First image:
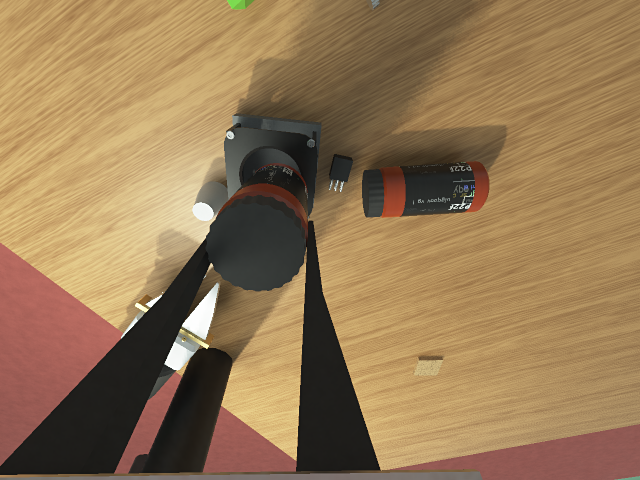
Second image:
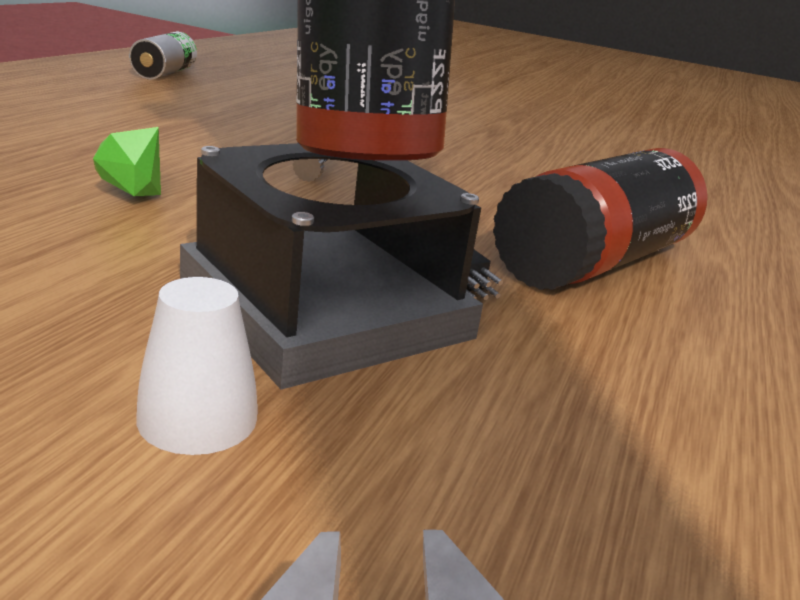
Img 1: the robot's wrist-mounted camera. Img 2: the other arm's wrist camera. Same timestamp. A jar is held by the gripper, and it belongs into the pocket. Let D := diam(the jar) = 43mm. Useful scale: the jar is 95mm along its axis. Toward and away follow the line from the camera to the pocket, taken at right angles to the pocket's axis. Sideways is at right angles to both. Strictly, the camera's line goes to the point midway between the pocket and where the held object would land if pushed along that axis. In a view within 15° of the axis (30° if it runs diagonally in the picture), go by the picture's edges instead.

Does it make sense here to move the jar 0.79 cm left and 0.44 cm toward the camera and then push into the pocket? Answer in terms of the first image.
No. Swing the jar's back end 9° away from the camera, pivoting on its leading end. Then make that move, and push it straight in.
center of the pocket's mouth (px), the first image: (271, 178)
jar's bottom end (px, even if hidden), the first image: (278, 192)
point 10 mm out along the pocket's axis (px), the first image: (269, 183)
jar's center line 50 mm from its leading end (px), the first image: (269, 214)
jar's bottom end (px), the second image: (370, 150)
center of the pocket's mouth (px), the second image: (337, 176)
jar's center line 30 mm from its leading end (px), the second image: (374, 42)
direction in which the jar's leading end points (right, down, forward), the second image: [-0.06, 0.94, 0.32]
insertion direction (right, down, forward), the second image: [-0.13, 0.89, 0.44]
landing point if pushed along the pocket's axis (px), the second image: (366, 181)
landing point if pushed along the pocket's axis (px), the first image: (279, 187)
